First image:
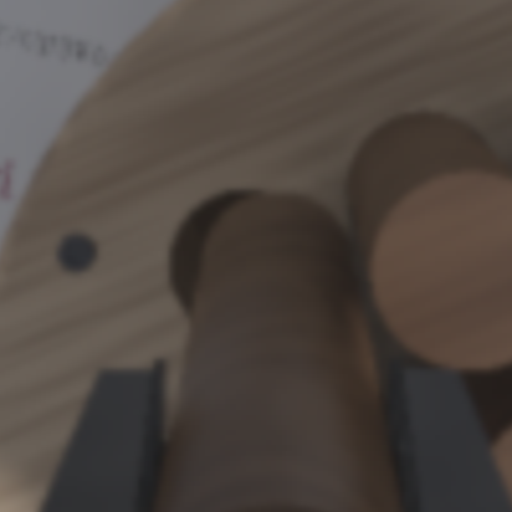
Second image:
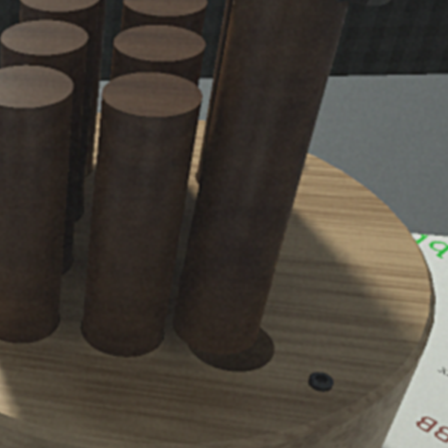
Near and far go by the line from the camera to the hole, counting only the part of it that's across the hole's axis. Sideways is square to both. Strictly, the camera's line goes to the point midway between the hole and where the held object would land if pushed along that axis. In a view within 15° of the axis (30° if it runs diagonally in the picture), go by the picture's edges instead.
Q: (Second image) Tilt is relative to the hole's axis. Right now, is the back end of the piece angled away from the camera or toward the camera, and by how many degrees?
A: Away from the camera, 2 degrees
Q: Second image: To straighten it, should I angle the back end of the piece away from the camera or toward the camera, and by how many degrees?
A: Toward the camera, 2 degrees
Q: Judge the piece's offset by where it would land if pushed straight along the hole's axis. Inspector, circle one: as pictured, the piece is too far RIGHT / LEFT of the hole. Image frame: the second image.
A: Left
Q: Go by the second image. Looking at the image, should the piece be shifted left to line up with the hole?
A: No
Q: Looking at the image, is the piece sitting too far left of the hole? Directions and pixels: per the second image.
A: Yes
